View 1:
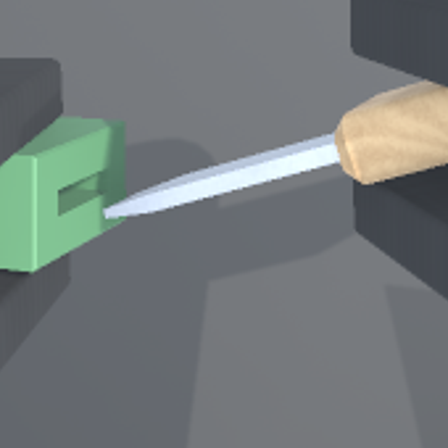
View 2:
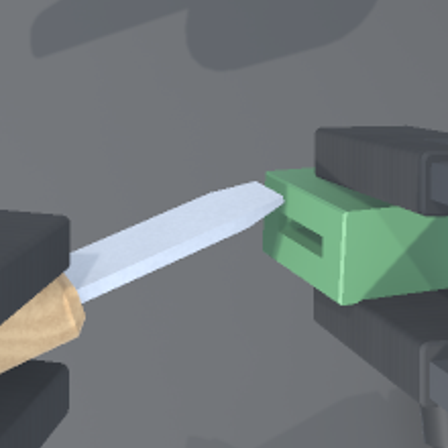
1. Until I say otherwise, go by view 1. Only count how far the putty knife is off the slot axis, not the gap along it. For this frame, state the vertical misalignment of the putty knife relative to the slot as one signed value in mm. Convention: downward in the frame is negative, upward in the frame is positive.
-1.6 mm
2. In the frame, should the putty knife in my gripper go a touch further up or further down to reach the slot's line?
up
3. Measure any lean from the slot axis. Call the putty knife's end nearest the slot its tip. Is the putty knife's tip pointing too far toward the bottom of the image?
Yes
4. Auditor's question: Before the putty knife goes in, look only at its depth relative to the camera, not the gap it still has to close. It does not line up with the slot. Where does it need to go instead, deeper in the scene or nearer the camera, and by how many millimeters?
Nearer the camera, 10.7 mm
